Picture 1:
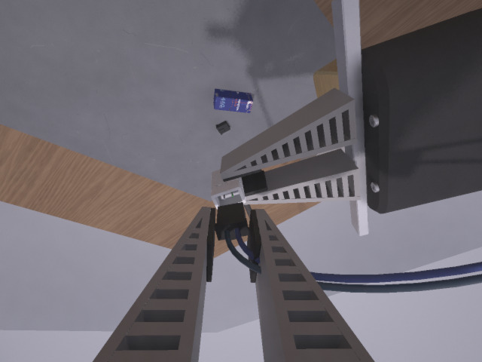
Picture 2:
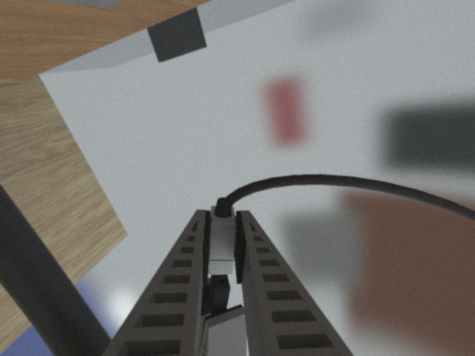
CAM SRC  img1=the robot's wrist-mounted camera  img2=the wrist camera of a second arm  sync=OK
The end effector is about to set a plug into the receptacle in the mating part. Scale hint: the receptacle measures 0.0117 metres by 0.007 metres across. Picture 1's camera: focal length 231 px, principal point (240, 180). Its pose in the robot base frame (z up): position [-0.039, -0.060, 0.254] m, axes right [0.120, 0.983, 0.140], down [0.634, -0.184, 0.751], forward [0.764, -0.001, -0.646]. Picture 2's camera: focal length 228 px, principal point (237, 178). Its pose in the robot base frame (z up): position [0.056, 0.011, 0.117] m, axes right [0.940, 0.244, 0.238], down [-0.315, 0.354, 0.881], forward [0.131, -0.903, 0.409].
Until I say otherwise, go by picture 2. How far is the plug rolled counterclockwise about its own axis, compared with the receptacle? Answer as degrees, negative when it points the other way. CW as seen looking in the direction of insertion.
-8

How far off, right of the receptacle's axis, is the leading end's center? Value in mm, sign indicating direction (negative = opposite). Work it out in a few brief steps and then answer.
Leading end at (220, 277), receptacle at (220, 262)
Gap along the axis ≈ 8.0 mm
Pushed straight in, it lands at (221, 263)
Its miss has a component of 1.2 px right
Scale that way ≈ 2.31 px/mm
Offset = 1.2 / 2.31 = 0.5 mm
=> 0.5

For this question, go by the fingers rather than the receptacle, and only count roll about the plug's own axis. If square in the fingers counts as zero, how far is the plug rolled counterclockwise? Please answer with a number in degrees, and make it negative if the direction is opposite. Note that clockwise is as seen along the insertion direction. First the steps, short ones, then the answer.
Across its leading end, its midline runs from (213, 278) to (228, 277)
Square in the fingers, that would run from (213, 279) to (227, 275)
So it's rolled about 15° counterclockwise
=> 15
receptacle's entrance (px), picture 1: (228, 199)
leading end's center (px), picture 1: (231, 209)
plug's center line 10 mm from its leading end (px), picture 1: (232, 223)
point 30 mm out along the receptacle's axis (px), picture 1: (232, 247)
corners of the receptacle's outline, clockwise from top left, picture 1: (214, 197), (237, 189), (242, 201), (219, 208)
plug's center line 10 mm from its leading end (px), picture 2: (218, 294)
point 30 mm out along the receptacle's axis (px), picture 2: (218, 312)
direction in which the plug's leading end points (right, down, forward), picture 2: [0.15, -0.92, -0.36]
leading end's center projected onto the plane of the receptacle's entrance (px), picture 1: (230, 199)

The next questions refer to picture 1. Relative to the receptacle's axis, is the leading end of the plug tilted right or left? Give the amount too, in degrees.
3° right
